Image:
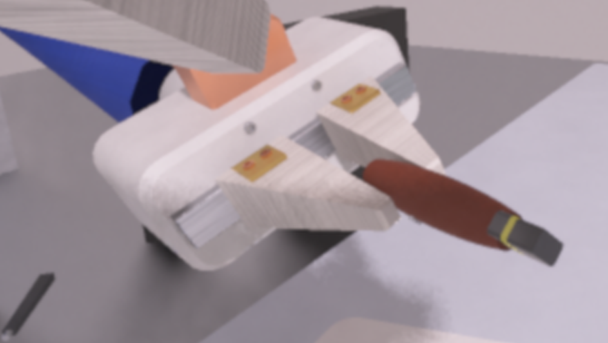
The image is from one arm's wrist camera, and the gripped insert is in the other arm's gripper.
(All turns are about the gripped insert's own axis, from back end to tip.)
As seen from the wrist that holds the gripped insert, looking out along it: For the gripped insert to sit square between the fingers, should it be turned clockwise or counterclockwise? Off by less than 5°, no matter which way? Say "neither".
counterclockwise
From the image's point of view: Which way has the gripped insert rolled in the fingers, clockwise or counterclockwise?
counterclockwise
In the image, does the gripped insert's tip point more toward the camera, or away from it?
toward
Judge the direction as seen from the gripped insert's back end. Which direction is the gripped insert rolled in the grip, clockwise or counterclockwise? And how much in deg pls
clockwise, 24°
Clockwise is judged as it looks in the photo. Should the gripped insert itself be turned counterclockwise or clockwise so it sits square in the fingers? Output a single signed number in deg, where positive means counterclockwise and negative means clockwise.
-24
